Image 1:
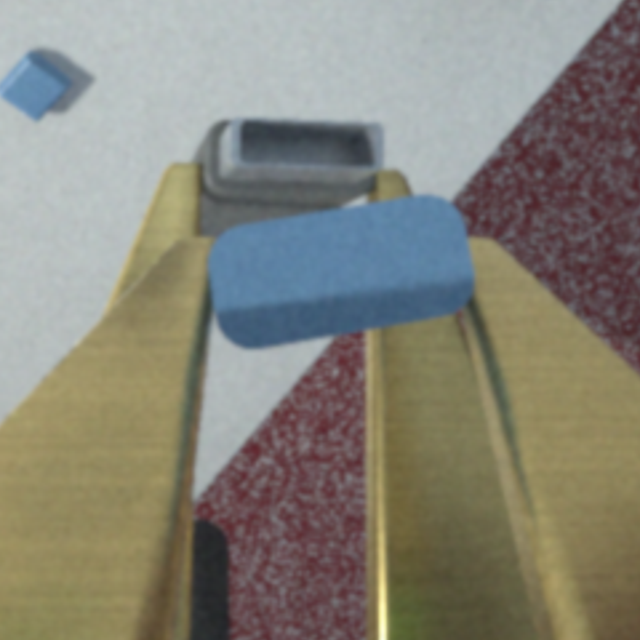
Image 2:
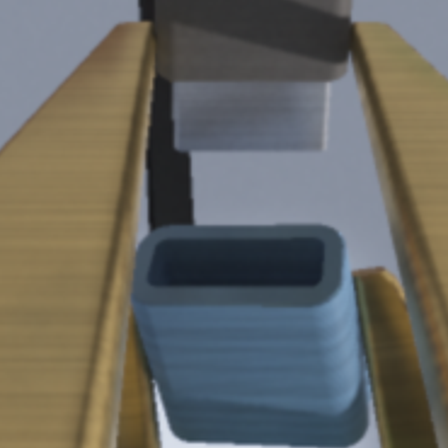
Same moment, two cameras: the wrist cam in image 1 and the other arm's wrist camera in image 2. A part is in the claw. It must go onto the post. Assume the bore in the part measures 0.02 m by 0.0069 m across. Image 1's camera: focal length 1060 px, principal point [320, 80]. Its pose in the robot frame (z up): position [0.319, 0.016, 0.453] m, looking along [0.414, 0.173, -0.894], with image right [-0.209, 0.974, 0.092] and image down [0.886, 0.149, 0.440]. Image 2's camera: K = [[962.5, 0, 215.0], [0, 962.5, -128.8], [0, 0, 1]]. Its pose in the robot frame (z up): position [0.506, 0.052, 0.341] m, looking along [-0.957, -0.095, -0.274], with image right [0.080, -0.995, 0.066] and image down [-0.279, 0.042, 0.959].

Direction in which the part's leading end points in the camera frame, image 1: [-0.02, 0.24, 0.97]
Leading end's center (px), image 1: [333, 283]
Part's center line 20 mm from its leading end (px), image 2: [264, 383]
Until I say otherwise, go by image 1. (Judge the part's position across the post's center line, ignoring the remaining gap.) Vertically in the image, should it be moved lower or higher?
Higher
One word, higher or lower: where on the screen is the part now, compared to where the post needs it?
lower
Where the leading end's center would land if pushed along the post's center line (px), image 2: [235, 235]
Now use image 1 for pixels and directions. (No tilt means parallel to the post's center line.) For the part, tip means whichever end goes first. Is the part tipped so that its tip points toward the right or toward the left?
Its tip points toward the right.
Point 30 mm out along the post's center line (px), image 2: [247, 308]
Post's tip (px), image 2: [250, 135]
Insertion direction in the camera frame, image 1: [-0.20, 0.23, 0.95]
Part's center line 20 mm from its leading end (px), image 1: [340, 272]
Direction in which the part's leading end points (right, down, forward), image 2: [-0.18, -0.90, -0.40]
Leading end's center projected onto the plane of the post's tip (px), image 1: [325, 285]
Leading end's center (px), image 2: [235, 261]
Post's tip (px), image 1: [308, 143]
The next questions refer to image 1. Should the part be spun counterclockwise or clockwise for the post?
Clockwise
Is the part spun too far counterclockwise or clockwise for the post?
Counterclockwise
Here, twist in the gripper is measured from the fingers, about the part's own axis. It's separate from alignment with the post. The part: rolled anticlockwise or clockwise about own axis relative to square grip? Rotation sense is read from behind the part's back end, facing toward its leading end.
Anticlockwise
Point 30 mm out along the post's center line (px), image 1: [369, 89]
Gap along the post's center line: 4.0 mm
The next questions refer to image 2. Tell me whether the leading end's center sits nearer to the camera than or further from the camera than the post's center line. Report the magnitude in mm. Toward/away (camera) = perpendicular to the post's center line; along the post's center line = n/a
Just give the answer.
Nearer, 17.0 mm
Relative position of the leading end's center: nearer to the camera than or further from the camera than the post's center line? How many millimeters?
Nearer, 17.0 mm
